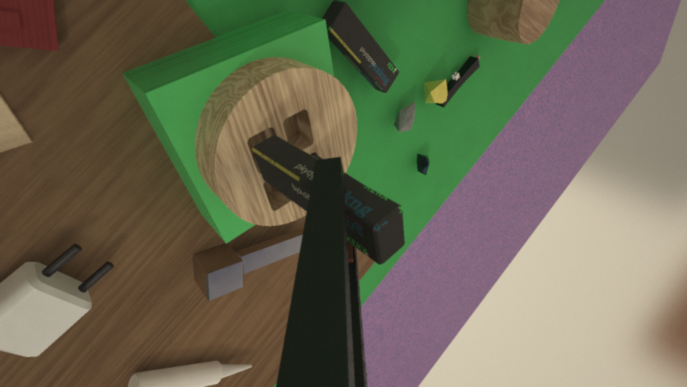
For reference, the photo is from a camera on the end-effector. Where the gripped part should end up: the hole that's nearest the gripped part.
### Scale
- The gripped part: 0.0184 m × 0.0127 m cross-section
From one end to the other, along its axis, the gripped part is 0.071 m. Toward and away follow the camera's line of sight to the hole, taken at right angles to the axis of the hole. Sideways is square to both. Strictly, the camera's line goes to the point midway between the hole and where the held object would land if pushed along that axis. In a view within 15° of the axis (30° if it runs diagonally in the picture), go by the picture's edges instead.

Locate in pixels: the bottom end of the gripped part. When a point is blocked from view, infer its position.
[269, 157]
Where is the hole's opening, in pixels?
[266, 151]
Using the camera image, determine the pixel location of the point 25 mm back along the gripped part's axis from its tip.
[303, 180]
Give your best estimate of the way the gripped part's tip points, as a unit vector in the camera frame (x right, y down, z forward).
[-0.66, -0.41, 0.63]
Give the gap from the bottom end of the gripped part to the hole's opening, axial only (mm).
8 mm
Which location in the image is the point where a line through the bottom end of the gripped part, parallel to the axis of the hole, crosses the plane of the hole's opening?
[260, 151]
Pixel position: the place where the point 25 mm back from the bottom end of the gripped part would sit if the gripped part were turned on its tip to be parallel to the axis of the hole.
[302, 182]
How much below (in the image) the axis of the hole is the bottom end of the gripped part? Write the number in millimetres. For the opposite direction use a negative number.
2
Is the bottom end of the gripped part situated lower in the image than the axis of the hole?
Yes
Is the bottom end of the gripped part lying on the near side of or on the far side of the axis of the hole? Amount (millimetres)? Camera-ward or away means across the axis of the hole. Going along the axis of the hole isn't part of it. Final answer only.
Near side, 2 mm
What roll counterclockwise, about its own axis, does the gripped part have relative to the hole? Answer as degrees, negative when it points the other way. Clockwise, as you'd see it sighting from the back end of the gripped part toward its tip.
0
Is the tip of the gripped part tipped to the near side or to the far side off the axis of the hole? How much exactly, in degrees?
Far side, 1°
